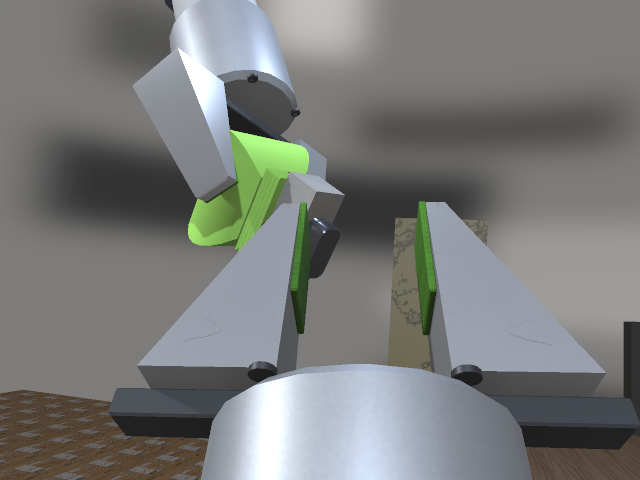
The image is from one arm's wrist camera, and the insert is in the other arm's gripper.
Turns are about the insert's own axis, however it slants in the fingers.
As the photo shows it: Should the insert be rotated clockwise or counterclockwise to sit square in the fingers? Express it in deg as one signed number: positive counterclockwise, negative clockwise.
-17

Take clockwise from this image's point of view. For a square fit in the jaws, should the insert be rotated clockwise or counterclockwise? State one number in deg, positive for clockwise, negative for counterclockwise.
+17

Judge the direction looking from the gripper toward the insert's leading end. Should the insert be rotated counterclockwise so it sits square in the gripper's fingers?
Yes
